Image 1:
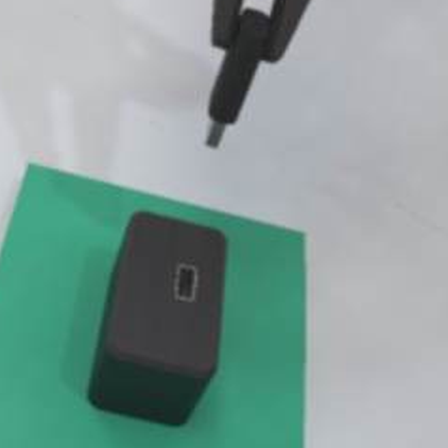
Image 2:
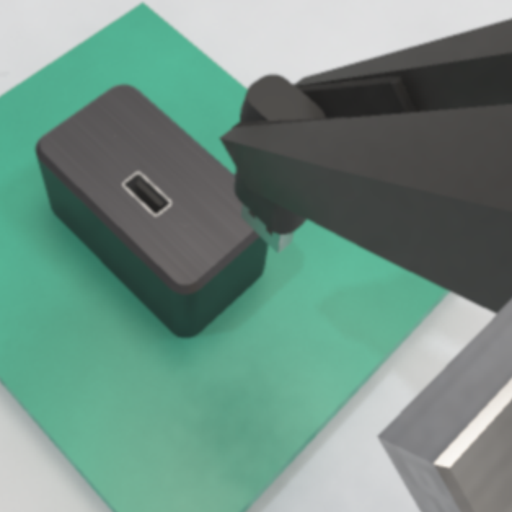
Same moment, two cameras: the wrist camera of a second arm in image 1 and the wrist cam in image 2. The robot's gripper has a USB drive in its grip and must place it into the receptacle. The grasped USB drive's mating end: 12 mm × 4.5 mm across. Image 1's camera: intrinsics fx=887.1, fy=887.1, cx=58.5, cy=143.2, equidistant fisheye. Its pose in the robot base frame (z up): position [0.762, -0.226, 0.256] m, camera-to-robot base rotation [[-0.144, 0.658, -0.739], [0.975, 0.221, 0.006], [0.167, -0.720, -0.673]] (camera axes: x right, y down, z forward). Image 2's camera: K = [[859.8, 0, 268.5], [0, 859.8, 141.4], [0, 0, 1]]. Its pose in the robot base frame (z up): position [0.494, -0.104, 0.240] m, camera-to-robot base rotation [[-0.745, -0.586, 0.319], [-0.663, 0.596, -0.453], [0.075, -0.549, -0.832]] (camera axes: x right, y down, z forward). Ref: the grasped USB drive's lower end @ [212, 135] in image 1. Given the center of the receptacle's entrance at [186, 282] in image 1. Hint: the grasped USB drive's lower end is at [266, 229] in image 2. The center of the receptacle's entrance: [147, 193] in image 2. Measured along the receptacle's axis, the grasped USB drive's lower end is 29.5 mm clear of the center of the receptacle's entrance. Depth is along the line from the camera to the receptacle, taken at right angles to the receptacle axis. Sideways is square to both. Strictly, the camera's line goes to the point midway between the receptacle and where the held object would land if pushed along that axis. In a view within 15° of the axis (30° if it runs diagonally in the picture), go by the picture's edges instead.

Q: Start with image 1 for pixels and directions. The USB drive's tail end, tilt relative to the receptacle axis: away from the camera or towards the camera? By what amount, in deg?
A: 0°

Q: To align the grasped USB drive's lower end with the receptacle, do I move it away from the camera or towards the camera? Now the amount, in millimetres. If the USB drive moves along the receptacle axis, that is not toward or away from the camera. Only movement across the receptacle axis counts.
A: 37 mm towards

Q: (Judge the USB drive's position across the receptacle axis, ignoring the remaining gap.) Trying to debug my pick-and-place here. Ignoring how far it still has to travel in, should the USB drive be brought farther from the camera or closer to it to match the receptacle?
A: Closer

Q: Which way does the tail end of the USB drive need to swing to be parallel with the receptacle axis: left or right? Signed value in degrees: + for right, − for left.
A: 0

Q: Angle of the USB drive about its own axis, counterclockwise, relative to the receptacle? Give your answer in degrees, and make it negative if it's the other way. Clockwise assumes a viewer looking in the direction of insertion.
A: -3
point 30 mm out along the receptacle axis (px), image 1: [213, 220]
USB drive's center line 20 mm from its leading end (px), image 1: [230, 88]
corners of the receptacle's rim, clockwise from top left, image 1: [180, 265], [195, 269], [192, 300], [176, 296]
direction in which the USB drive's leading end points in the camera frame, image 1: [-0.17, 0.72, 0.67]
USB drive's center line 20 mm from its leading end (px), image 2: [273, 182]
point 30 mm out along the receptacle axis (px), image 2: [141, 128]
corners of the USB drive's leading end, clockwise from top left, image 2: [240, 216], [255, 204], [292, 241], [277, 254]
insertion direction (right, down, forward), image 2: [-0.08, 0.55, 0.83]
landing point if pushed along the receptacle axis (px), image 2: [257, 284]
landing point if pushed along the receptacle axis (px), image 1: [188, 197]
